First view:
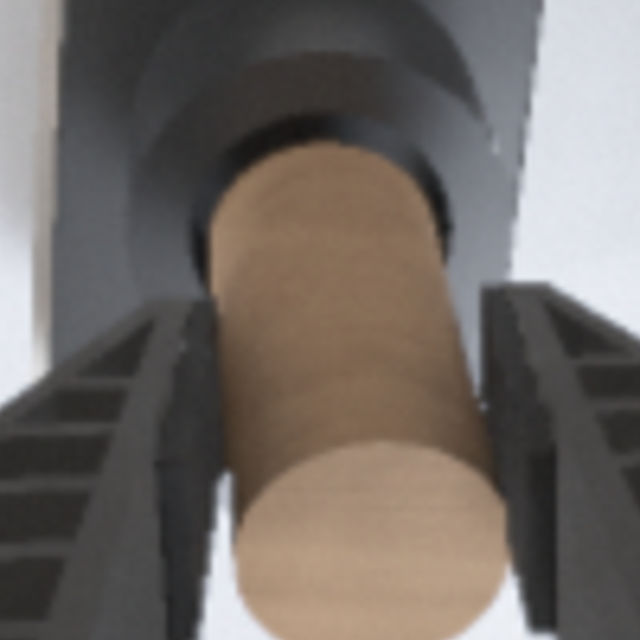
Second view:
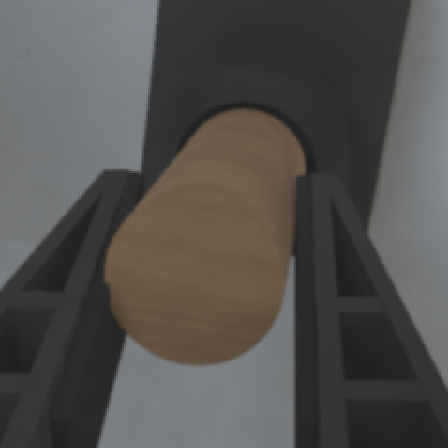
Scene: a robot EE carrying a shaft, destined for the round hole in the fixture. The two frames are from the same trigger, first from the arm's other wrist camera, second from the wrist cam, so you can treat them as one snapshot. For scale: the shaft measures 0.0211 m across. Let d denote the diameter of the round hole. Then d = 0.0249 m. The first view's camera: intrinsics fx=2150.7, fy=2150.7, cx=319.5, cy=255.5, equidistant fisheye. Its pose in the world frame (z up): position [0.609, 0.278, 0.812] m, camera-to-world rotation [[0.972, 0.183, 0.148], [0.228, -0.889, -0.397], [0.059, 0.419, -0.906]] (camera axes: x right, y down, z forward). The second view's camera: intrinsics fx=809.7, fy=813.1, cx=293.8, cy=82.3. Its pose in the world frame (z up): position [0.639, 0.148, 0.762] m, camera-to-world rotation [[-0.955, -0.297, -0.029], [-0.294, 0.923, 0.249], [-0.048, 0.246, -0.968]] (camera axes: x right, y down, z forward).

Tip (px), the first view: (322,245)
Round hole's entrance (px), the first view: (321,235)
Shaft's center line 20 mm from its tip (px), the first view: (341,359)
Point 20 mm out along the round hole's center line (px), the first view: (335,331)
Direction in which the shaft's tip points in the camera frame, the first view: [-0.08, -0.49, 0.87]
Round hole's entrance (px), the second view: (245,170)
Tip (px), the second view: (244,169)
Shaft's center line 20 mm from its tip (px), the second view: (228,205)
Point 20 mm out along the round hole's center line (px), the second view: (231,216)
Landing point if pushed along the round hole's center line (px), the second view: (245,167)
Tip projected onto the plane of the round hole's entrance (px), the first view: (321,241)
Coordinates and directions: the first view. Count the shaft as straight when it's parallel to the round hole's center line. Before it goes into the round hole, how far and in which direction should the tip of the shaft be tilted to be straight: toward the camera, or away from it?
5° away from the camera
